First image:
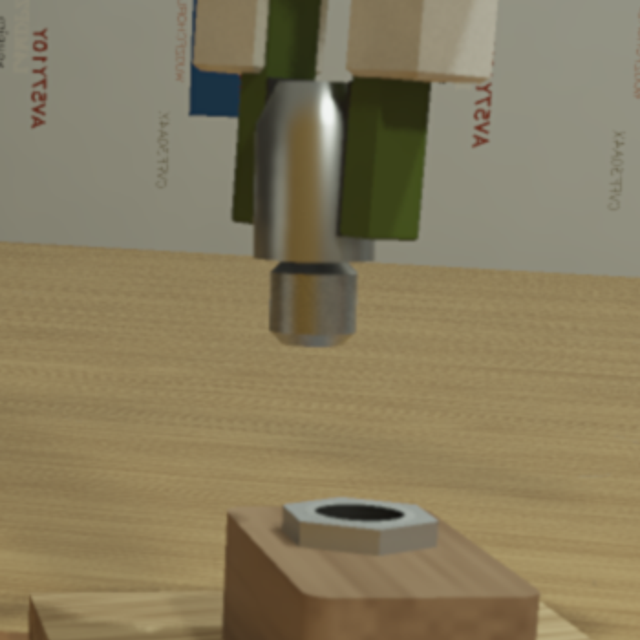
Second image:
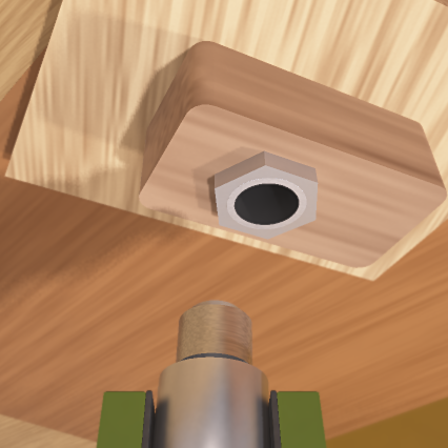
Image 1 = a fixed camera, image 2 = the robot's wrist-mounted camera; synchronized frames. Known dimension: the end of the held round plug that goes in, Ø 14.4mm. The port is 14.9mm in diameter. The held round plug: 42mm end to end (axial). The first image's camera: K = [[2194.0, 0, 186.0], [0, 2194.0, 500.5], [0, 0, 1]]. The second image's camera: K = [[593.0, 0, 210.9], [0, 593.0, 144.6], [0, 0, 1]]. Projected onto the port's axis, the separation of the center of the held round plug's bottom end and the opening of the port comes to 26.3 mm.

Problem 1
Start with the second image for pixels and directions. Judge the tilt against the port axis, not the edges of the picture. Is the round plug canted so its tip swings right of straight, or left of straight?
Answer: Right
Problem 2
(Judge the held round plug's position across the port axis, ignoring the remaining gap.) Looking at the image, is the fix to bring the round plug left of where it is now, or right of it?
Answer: The fix is to bring it right.
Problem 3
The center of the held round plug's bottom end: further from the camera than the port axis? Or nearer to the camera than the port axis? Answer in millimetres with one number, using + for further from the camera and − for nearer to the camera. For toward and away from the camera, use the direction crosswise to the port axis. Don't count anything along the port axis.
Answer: 1.5
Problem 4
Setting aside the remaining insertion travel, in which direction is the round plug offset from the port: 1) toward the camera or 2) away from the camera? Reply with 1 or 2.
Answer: 2
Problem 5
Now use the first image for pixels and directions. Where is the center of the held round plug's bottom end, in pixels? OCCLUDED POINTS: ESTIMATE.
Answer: (312, 344)
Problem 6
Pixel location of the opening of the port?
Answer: (359, 512)
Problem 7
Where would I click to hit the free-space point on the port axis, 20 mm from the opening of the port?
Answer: (366, 391)
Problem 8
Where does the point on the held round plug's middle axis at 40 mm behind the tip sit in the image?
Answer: (318, 97)
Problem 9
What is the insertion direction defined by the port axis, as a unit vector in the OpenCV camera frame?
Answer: [-0.04, 0.98, 0.19]
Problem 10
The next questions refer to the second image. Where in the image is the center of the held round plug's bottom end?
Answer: (215, 313)
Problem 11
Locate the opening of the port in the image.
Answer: (266, 204)
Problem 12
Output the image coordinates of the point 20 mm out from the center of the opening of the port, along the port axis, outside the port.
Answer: (273, 280)
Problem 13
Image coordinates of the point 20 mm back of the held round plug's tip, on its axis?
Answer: (212, 416)
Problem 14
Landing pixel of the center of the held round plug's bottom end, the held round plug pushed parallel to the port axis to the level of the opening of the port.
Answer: (215, 211)
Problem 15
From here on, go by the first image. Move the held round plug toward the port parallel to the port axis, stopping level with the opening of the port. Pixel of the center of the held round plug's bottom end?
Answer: (304, 501)
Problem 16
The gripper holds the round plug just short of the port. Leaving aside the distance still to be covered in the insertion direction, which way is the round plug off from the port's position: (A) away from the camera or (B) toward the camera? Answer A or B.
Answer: A
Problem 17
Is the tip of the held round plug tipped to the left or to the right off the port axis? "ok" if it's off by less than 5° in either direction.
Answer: ok
